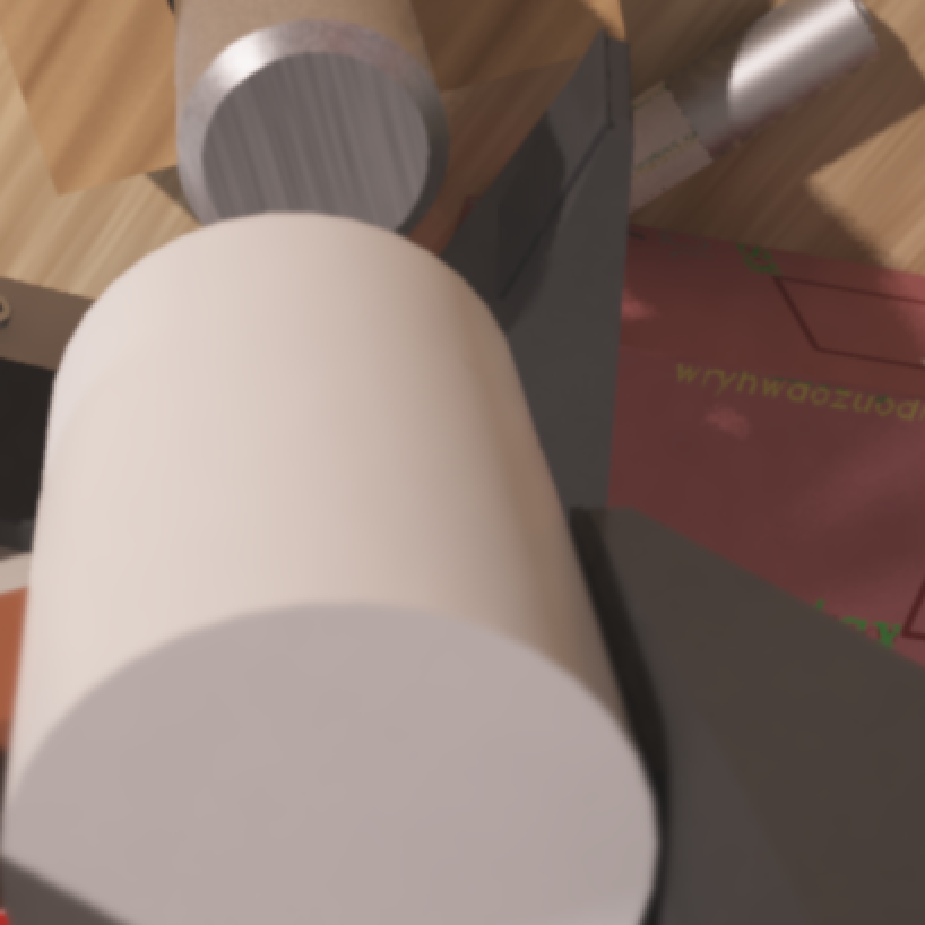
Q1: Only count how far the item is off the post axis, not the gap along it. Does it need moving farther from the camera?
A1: No.
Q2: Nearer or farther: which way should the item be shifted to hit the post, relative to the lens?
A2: Nearer
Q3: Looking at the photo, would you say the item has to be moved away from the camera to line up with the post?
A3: No
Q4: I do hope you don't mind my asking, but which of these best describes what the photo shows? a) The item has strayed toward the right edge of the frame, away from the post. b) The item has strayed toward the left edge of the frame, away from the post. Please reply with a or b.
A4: b
